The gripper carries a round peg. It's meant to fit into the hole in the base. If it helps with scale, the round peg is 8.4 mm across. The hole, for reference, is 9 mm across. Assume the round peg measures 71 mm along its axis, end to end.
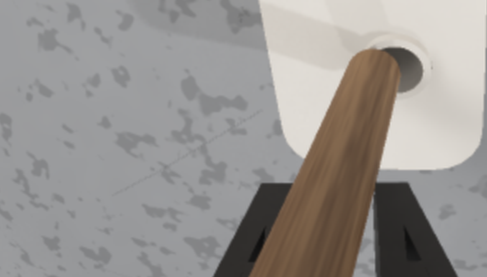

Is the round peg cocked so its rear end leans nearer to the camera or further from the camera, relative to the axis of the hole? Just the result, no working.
nearer
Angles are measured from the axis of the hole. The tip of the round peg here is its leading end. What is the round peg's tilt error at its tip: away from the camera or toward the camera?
The tip is off by 11.9° away from the camera.
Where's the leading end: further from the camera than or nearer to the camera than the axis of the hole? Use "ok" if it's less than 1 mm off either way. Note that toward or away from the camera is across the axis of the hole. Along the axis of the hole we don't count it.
ok
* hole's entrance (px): [395, 70]
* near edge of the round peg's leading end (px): [377, 50]
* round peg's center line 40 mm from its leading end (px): [321, 225]
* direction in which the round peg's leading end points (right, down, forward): [0.21, -0.28, 0.94]
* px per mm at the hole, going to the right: 6.3
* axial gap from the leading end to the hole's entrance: 2.3 mm
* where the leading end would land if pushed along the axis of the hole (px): [375, 64]
